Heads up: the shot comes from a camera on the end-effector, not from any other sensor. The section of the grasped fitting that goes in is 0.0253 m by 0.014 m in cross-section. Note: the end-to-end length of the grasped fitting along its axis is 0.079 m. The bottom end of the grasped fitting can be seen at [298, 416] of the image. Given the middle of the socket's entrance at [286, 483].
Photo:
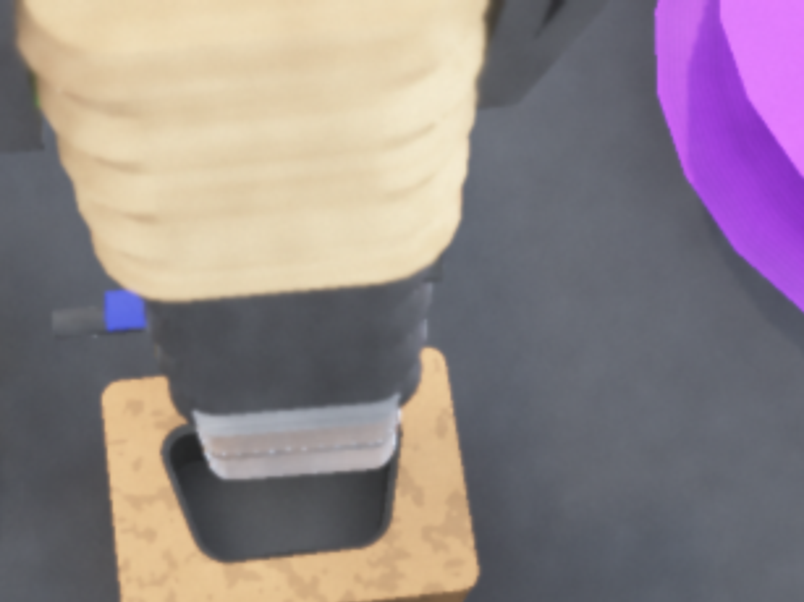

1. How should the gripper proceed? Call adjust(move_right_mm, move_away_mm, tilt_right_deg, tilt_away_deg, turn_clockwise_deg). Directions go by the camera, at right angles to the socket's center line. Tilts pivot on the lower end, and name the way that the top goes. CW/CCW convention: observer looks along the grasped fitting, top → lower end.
adjust(-0.7, -2.1, 4, 1, -3)
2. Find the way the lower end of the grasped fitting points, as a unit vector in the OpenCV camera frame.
[0.09, 0.22, 0.97]
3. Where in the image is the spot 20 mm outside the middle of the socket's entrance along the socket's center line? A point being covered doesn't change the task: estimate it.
[291, 422]
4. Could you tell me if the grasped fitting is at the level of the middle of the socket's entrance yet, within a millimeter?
no
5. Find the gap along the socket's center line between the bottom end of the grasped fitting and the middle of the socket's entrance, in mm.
16.5 mm
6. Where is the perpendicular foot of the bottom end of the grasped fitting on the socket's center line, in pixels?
[290, 434]
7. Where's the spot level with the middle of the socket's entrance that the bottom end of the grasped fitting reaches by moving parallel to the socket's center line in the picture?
[294, 467]
